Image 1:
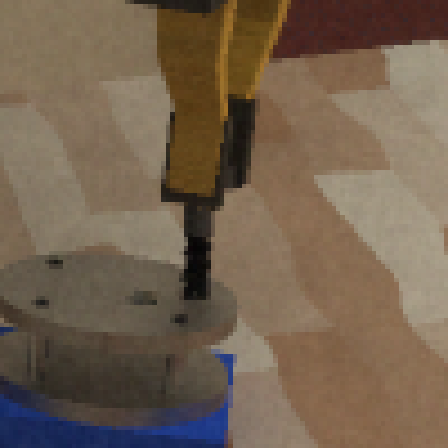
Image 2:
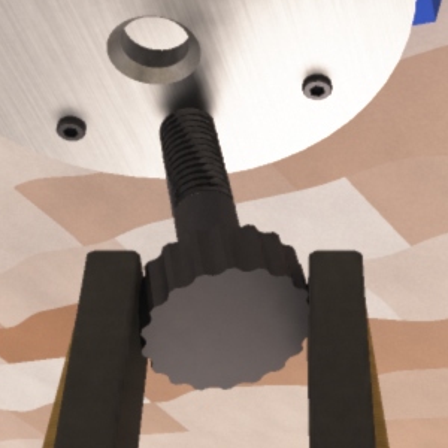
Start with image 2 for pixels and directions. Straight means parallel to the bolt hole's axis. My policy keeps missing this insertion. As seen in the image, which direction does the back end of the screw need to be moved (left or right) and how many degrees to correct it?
Left, 10 degrees

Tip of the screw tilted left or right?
Left

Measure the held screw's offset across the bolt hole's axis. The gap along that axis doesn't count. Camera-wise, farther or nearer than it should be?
Farther

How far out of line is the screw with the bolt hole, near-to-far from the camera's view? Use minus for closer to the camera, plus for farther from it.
+12.9 mm

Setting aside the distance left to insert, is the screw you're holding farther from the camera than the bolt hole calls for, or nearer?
Farther

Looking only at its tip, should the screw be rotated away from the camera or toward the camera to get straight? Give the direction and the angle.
Toward the camera, 10°

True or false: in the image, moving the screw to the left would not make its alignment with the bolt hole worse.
True

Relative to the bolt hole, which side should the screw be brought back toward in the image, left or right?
Left

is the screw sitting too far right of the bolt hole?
yes
